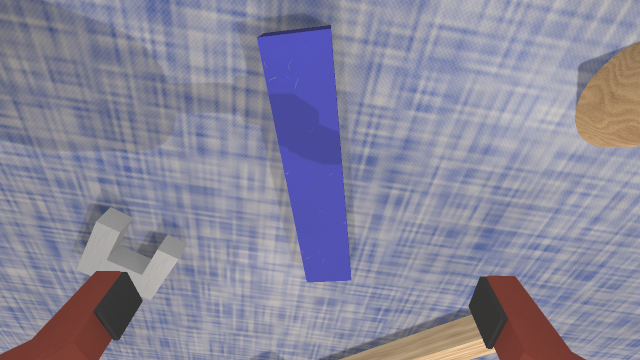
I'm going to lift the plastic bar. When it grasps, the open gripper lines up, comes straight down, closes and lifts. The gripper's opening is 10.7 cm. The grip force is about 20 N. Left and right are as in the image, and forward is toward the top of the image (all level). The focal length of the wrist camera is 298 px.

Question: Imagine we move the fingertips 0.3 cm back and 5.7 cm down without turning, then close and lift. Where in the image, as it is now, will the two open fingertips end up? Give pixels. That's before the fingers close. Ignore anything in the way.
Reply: [203, 193] and [424, 193]

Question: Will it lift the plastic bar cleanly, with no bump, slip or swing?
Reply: No
